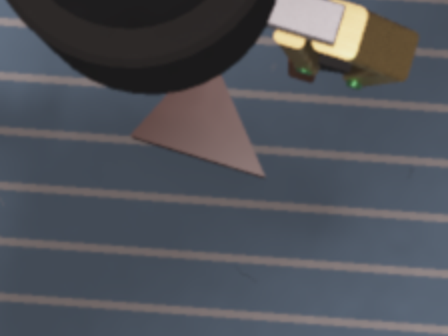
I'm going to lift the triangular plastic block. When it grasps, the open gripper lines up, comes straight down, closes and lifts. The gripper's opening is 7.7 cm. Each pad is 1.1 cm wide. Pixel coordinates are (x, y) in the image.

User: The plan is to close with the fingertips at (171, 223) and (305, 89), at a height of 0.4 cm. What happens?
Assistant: It's held firmly, and lifts cleanly.
